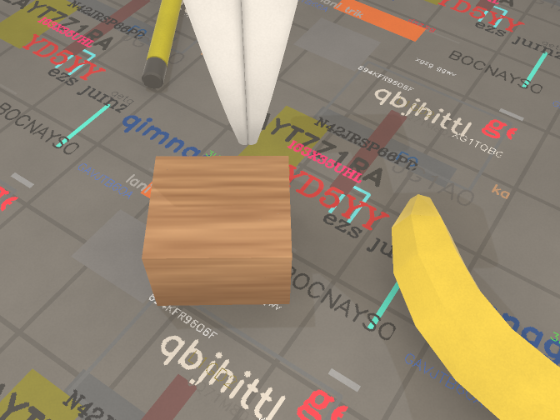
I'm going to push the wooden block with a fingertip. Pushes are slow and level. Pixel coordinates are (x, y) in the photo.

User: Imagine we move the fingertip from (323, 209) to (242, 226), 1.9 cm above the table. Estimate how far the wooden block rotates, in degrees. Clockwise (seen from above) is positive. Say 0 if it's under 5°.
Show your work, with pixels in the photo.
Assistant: In the photo, it goes mostly left.
The center of mass is at (223, 230).
The push's line passes through the center of mass.
Pushing left, through the center of mass, slides it with almost no turn.
Answer: 0
